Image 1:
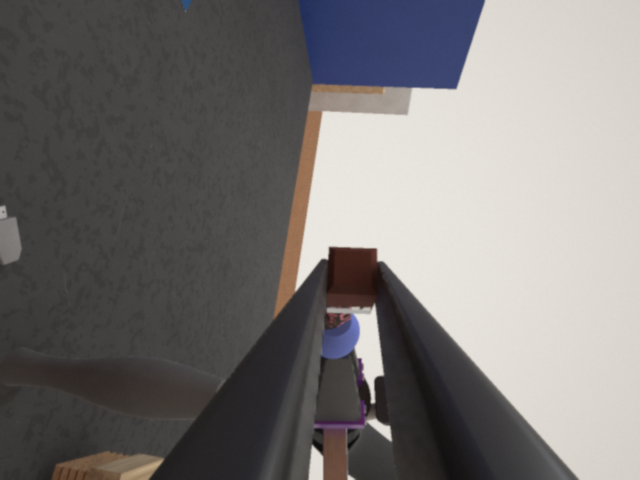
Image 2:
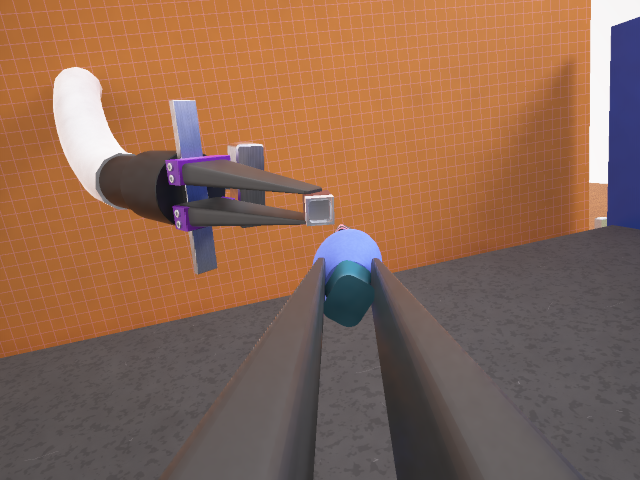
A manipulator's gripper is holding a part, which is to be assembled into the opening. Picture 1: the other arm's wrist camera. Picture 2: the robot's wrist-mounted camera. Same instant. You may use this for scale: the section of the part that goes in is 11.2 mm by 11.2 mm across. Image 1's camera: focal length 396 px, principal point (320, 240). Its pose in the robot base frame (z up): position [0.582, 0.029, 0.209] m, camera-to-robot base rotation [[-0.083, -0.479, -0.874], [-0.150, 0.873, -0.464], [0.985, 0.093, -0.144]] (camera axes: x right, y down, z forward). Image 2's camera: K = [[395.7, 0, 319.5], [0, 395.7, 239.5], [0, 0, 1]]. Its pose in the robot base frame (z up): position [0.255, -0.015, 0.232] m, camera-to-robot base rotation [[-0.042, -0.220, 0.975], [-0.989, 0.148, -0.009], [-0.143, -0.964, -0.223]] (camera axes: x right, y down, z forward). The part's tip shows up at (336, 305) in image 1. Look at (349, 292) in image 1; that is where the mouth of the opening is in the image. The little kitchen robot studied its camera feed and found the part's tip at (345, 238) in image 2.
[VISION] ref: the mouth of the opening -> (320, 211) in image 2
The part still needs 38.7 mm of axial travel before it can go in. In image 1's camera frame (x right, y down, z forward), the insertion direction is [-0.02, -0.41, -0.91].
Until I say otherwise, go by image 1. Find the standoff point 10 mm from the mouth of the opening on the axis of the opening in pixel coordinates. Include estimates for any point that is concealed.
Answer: (348, 300)
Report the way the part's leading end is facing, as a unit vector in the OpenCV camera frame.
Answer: [-0.01, -0.55, -0.83]
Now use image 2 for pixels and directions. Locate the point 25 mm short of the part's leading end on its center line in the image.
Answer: (346, 258)
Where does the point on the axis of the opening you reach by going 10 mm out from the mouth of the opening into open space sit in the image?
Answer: (322, 215)
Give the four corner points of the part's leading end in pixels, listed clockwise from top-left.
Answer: (340, 224), (360, 234), (349, 253), (330, 242)
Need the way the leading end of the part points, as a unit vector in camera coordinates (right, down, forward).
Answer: [0.04, -0.28, 0.96]
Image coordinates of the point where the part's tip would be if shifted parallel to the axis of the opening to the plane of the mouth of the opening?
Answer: (331, 218)
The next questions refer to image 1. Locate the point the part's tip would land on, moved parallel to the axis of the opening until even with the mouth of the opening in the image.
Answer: (338, 275)
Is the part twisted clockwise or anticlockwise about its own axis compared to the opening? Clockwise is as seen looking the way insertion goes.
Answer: clockwise
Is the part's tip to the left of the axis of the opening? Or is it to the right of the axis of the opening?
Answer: left
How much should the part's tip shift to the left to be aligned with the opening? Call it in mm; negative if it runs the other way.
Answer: -4.3
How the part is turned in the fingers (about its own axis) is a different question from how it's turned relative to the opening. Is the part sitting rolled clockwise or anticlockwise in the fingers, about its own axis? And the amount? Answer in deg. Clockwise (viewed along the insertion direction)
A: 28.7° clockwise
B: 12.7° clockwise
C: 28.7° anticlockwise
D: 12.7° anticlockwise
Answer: A
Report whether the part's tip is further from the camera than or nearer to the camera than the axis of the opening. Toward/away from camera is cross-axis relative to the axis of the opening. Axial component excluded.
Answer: further
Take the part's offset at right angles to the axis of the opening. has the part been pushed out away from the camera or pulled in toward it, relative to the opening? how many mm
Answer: pushed out away from the camera, 5.5 mm
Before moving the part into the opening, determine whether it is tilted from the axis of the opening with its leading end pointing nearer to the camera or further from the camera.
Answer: further
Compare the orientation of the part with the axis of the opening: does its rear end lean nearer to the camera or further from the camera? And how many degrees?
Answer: 9.3° nearer
